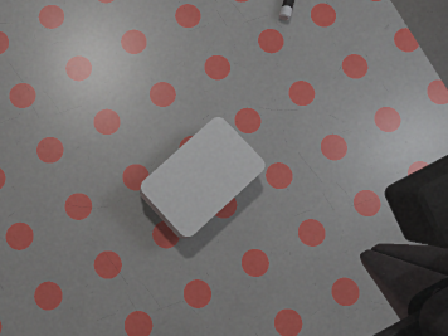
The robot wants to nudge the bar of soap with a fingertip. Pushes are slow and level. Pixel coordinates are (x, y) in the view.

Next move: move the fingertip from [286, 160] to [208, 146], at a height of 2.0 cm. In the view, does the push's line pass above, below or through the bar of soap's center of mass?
Above it

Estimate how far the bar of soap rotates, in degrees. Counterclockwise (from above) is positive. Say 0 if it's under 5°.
26
